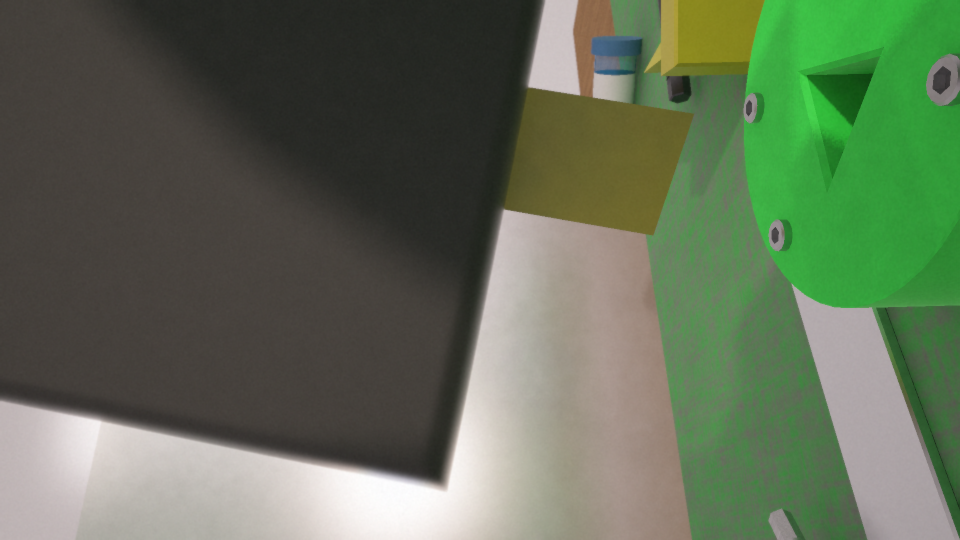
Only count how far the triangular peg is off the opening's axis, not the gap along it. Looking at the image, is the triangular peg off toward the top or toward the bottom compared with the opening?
It's off toward the bottom of the image.
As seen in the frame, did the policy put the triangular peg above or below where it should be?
Below
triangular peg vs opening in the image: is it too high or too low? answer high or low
low
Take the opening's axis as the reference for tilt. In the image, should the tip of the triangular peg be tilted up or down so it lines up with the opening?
up
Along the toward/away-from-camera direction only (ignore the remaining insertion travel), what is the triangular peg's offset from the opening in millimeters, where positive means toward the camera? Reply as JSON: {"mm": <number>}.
{"mm": 8.6}
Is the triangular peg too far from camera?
No
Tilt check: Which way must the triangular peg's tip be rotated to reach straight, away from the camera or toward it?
The tip must be rotated 7° away from the camera.
